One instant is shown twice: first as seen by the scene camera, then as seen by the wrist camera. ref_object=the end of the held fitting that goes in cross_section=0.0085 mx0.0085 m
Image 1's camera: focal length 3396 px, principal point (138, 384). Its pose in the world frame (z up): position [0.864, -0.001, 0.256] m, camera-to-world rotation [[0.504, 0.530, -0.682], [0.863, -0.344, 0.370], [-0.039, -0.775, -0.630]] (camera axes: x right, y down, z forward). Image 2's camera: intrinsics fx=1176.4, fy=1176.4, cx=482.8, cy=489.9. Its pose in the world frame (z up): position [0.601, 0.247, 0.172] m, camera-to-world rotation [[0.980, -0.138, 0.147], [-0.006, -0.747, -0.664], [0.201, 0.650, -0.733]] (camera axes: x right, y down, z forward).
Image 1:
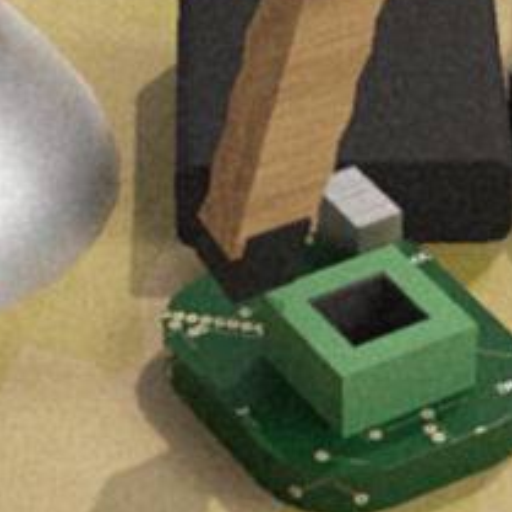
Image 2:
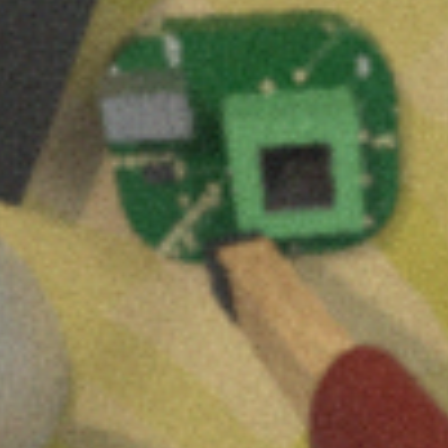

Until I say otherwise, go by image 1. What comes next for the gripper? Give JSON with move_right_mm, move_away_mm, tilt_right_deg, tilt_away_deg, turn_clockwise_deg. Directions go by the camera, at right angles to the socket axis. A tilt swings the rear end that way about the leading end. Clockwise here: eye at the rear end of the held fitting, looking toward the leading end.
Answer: {"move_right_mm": 14.3, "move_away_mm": -3.6, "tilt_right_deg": -12, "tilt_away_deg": 10, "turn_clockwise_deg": 2}
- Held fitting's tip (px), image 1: (243, 269)
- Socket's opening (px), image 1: (368, 308)
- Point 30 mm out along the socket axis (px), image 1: (369, 91)
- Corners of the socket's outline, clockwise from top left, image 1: (310, 300), (381, 273), (426, 317), (354, 345)
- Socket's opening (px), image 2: (297, 178)
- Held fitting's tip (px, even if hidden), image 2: (233, 260)
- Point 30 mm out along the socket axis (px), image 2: (318, 288)
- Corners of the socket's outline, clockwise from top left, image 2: (259, 148), (329, 143), (333, 206), (266, 211)
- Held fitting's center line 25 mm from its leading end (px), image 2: (290, 334)
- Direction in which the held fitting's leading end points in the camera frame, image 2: [-0.45, -0.53, 0.72]
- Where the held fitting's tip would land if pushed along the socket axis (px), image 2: (232, 249)
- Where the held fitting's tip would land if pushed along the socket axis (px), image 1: (244, 291)
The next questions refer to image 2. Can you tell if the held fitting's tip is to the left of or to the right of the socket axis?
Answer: Left
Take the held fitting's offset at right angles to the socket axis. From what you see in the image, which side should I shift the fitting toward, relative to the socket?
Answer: The right
